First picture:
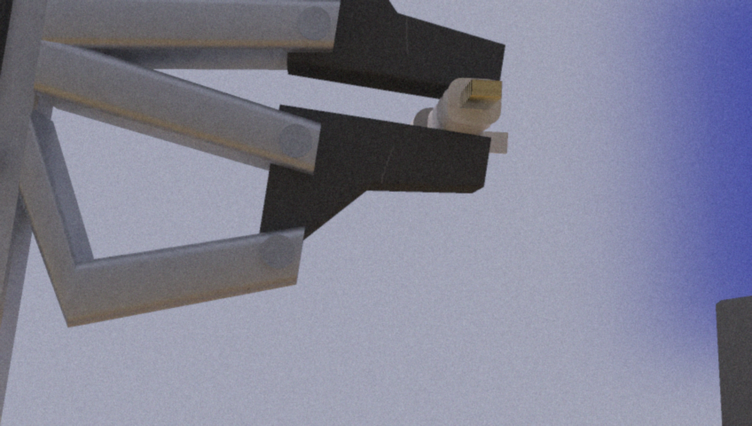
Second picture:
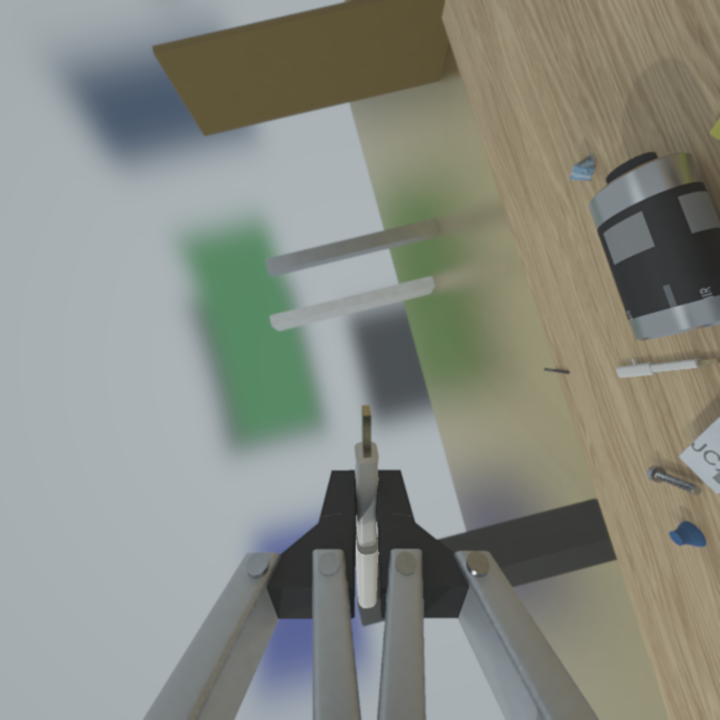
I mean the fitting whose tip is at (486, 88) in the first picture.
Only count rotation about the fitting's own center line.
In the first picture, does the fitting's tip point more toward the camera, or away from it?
toward
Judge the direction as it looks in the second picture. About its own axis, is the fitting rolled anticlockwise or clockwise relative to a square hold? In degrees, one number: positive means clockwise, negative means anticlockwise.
-6
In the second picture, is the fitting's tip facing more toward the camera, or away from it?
toward
